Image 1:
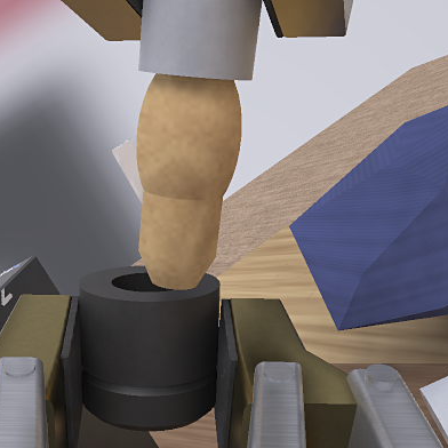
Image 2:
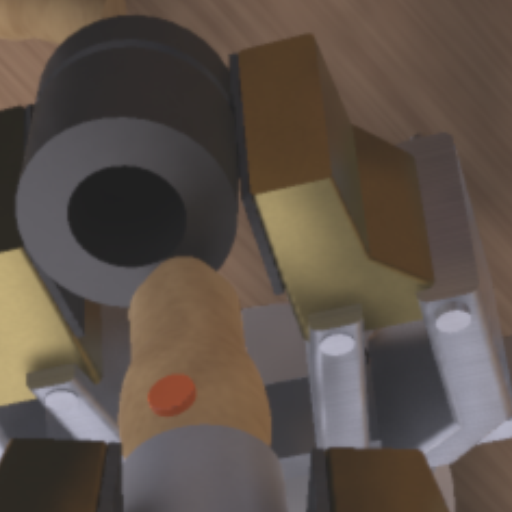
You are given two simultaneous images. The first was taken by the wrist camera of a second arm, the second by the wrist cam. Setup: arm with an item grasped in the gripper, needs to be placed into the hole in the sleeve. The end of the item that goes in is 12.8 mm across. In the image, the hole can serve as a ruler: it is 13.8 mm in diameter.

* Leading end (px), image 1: [174, 282]
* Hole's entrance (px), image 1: [149, 281]
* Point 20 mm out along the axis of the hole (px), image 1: [149, 168]
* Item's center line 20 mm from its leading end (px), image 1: [186, 161]
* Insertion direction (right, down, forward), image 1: [0.00, 0.94, 0.33]
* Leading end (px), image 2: [182, 283]
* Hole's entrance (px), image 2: [127, 218]
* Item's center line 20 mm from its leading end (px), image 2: [192, 399]
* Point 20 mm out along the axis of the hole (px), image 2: [115, 329]
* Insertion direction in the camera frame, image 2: [0.02, -0.76, 0.65]
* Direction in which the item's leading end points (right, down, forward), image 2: [-0.07, -0.77, 0.63]
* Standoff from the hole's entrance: 2 mm
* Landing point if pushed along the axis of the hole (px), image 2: [183, 271]
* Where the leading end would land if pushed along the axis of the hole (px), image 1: [173, 295]
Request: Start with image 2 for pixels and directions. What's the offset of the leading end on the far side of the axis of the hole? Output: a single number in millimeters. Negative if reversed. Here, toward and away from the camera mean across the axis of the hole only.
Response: 7
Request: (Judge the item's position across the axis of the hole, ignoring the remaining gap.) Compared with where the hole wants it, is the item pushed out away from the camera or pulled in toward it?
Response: Pushed out
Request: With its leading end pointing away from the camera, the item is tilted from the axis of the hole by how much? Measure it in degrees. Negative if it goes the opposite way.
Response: -1
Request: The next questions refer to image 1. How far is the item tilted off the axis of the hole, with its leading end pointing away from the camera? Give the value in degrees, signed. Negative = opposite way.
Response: 3
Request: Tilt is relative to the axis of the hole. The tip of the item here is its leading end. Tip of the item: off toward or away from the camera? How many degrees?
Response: Away, 3°
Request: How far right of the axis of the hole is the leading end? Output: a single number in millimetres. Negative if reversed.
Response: 4
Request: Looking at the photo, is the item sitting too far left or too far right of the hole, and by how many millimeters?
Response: Too far right, 4 mm
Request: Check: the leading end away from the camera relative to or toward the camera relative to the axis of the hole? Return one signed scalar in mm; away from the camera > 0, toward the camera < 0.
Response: -9
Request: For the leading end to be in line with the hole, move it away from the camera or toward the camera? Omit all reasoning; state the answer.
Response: Away
